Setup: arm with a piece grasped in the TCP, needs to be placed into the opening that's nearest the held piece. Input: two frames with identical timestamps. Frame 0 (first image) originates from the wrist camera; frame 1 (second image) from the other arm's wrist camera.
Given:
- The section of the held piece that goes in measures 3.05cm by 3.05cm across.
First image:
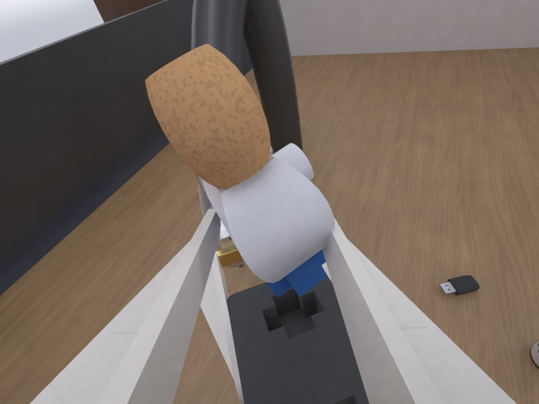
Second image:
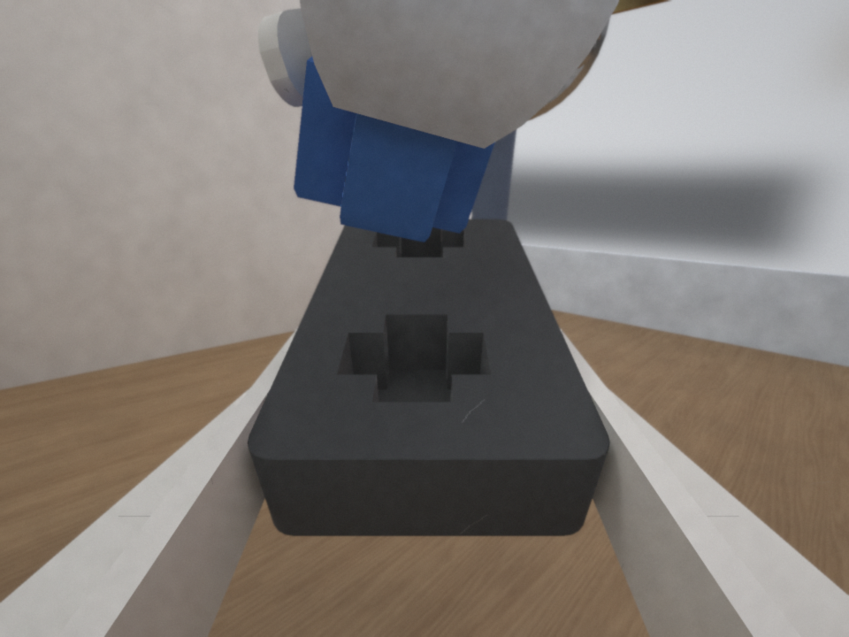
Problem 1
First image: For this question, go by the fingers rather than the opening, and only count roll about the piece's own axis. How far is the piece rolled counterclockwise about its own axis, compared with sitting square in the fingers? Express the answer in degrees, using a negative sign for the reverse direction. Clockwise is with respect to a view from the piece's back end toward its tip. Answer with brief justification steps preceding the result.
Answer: Across its tip, its midline runs from (273, 288) to (322, 251)
Square in the fingers, that would run from (270, 280) to (327, 258)
So it's rolled about 23° counterclockwise
Answer: 23
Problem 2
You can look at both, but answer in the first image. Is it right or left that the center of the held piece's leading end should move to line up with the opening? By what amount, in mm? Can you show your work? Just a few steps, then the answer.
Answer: Tip at (298, 269), opening at (292, 310)
Gap along the axis ≈ 30.3 mm
Pushed straight in, it lands at (308, 315)
Its miss has a component of 13.8 px right
Scale that way ≈ 1.91 px/mm
Offset = 13.8 / 1.91 = 7.2 mm
Answer: Left, 7.2 mm
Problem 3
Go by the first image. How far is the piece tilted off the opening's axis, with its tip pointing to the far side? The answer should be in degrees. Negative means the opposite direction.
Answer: 2
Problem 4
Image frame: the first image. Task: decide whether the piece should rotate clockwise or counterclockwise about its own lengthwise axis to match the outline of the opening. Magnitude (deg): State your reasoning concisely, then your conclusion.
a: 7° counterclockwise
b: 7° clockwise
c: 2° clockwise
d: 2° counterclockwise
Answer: Across its tip, its midline runs from (273, 288) to (322, 251)
Matched to the opening, that would run from (271, 285) to (324, 253)
So it's rolled about 7° counterclockwise
Answer: b
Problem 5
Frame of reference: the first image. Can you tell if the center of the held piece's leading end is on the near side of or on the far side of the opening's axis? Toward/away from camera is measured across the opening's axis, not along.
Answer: Near side
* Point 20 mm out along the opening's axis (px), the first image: (285, 281)
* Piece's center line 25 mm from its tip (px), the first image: (274, 230)
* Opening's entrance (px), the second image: (415, 352)
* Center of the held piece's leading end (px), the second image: (381, 202)
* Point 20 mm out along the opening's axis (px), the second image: (413, 267)
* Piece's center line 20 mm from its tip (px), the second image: (406, 86)
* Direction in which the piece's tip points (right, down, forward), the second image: [-0.27, 0.80, 0.54]
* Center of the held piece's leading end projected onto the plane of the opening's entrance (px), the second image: (389, 334)
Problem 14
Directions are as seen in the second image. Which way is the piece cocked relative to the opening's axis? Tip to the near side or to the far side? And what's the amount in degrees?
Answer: Far side, 2°
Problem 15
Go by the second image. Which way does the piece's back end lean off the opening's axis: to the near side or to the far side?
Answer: Near side
